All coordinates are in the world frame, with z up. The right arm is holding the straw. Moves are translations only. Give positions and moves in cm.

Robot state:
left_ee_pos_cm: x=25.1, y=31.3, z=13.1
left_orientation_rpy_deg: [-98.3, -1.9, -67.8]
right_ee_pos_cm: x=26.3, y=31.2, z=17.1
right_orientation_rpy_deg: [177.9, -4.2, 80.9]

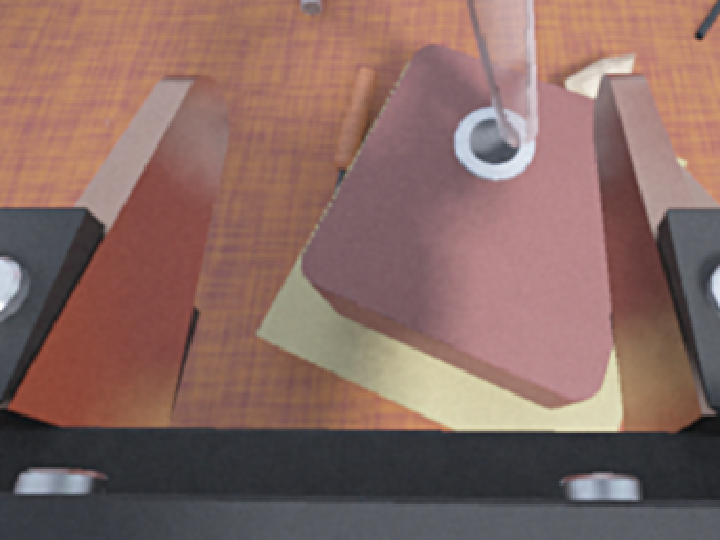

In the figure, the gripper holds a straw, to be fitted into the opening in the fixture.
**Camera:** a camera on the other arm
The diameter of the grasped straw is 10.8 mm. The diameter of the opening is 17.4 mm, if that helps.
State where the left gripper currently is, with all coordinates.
x=25.1, y=31.3, z=13.1
